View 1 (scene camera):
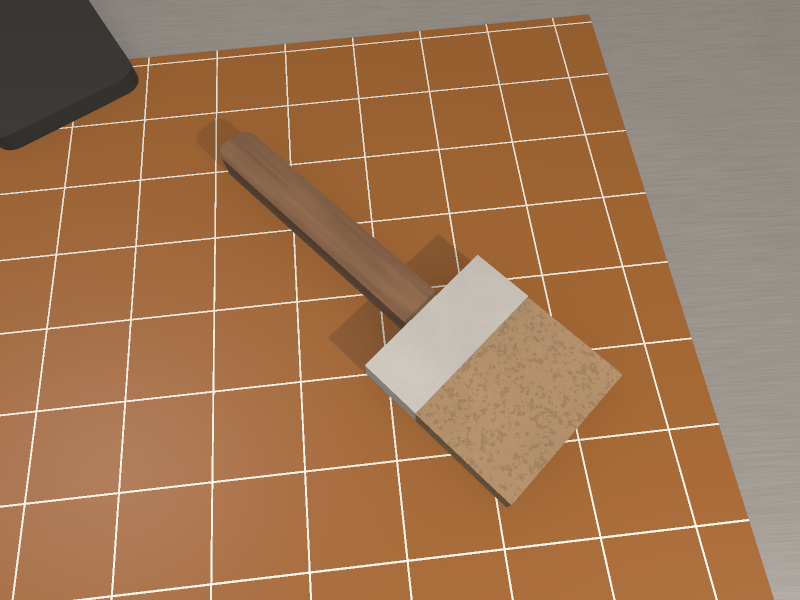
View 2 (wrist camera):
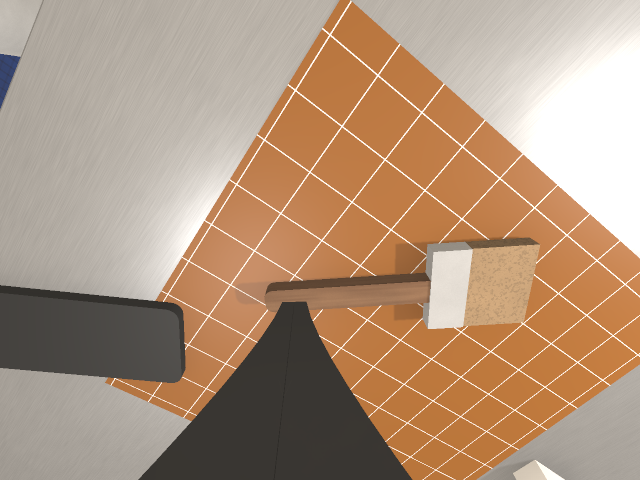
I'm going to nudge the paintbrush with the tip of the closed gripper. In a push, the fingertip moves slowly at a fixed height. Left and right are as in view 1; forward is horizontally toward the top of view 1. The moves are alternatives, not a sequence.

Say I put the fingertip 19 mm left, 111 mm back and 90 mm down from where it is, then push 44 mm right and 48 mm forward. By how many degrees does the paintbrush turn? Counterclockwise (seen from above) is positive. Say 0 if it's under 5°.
-27

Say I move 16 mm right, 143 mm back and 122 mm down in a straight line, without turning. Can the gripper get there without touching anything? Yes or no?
No

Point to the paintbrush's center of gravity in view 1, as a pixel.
(427, 318)

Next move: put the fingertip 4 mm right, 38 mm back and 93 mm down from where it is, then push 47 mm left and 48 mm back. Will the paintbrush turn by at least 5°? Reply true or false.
true

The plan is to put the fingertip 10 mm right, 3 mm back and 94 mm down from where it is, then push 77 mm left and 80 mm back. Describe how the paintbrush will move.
It slides, and turns counterclockwise by about 35° (seen from above).

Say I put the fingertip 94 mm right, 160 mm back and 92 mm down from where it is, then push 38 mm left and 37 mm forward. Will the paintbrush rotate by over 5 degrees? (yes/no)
no

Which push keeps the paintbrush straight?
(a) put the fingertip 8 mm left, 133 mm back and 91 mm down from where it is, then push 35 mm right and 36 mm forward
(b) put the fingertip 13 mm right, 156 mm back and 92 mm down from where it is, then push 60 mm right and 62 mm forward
(a)

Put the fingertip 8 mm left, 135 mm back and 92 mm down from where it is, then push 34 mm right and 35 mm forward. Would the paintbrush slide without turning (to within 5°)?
Yes

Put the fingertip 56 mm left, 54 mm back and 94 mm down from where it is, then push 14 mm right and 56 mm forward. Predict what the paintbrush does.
It slides, and turns clockwise by about 15° (seen from above).

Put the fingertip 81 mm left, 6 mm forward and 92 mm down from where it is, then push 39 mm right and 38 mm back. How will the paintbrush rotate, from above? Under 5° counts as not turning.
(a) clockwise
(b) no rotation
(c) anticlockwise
b

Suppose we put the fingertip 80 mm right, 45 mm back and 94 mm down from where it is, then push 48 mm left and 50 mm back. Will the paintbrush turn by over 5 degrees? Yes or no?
No
